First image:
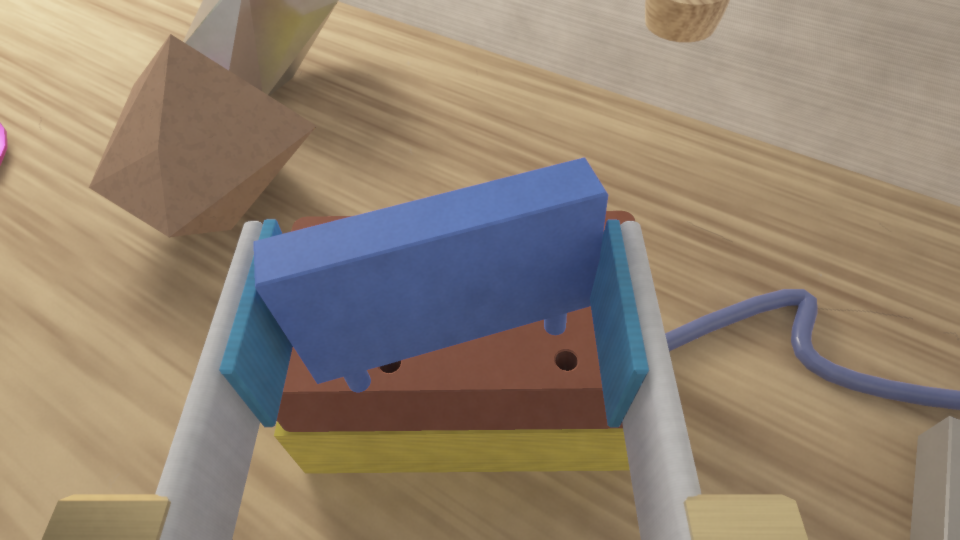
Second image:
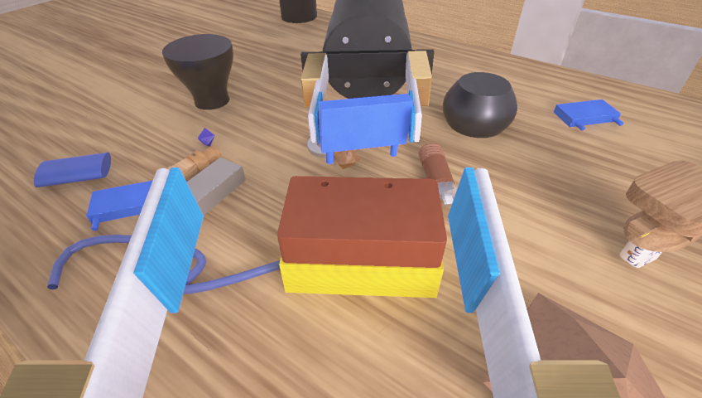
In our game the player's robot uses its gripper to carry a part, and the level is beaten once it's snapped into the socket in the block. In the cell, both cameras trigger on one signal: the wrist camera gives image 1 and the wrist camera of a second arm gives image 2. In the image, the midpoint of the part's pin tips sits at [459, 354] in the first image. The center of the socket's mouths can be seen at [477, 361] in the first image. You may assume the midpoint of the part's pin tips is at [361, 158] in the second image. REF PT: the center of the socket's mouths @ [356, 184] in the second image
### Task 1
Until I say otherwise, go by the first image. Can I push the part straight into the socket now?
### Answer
No. Swing the part's tail end 2.8° right, pivoting on its leading end. Turn it 15.8° clockwise, as seen from its tail end. Move the part 4.3 mm right and 7.4 mm away from the camera. Then push it straight in.
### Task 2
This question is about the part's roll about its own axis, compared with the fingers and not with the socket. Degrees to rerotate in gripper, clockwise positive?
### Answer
+15.8°
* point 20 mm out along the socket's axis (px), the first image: [475, 320]
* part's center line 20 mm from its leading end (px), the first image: [449, 305]
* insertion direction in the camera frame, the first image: [0.03, 0.61, 0.79]
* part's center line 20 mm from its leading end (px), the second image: [363, 135]
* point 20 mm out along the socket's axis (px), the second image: [356, 162]
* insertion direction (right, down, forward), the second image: [0.01, 0.73, 0.69]
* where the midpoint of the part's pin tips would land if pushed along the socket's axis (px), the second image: [361, 177]
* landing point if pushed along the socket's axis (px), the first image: [463, 388]
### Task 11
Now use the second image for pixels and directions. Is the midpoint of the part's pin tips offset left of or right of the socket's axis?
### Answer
right
